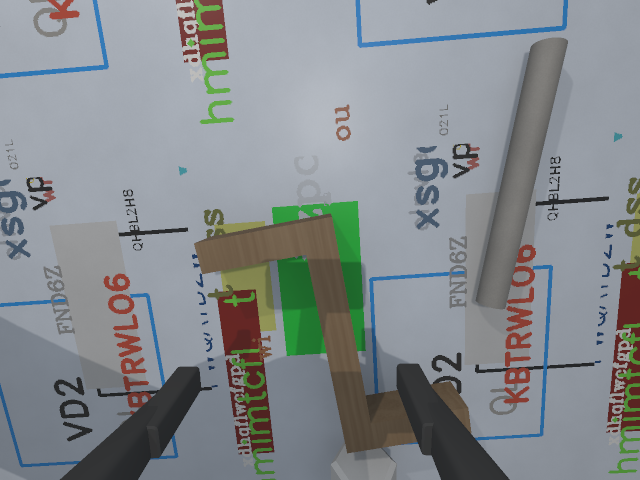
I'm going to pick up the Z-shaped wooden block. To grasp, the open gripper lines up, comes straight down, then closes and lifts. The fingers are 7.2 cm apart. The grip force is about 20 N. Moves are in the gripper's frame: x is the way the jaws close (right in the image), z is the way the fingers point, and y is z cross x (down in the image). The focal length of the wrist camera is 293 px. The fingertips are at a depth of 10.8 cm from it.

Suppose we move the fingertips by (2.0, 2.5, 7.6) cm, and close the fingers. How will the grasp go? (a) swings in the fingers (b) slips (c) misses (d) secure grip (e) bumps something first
d

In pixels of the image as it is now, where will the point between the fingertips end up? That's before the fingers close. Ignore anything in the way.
(340, 337)

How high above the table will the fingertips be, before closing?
2.0 cm
